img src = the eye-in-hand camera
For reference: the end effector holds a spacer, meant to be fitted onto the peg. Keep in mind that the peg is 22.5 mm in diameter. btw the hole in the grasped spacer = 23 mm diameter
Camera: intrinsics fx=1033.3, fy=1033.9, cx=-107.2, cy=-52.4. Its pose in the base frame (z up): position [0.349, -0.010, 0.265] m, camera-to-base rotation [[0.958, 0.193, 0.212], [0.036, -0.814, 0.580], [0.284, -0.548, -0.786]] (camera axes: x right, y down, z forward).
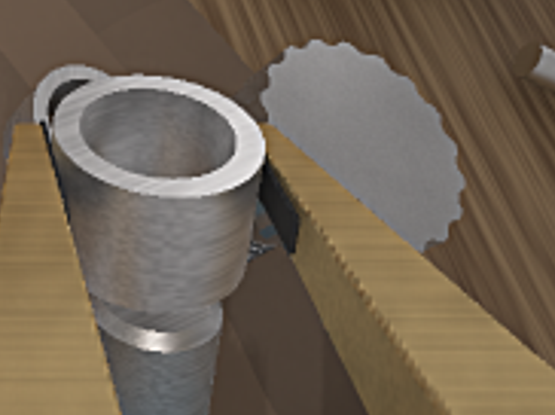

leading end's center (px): (144, 242)
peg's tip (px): (153, 292)
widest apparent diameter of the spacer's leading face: 202 px
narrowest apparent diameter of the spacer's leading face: 129 px
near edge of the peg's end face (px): (149, 330)
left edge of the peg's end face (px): (97, 281)
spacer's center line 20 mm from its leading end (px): (156, 137)
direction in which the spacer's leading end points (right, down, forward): [0.02, 0.90, 0.43]
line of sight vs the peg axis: 51°
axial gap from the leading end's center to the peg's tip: 11.9 mm
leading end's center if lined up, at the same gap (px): (160, 232)
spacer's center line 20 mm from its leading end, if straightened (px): (156, 133)
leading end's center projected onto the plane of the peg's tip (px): (137, 301)
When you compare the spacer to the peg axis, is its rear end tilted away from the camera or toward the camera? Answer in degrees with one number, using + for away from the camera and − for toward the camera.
-3
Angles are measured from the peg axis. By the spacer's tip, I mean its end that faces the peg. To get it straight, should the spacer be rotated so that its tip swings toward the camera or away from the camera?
Toward the camera
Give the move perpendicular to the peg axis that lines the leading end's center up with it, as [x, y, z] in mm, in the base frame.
[3.2, 2.0, -0.3]
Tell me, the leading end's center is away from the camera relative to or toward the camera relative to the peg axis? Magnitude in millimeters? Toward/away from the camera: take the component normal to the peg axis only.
toward, 3.1 mm
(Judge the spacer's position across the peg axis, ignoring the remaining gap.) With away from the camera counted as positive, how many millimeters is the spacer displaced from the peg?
-3.1 mm
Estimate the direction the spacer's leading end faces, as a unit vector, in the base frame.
[0.28, -0.49, -0.83]
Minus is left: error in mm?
-2.3 mm
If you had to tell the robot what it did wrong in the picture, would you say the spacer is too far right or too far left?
I'd say it's too far left.
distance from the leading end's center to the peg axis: 3.8 mm
